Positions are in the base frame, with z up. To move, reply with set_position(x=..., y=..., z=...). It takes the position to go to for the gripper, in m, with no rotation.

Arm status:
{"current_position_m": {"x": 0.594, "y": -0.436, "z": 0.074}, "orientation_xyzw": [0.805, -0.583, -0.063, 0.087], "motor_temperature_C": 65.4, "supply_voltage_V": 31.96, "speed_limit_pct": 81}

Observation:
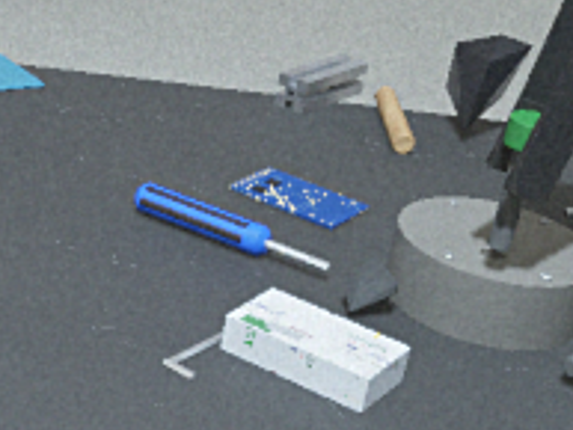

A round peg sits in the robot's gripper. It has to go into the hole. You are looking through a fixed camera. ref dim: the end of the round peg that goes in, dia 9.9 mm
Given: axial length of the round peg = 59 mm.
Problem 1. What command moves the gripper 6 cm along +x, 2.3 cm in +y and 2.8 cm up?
set_position(x=0.654, y=-0.413, z=0.102)
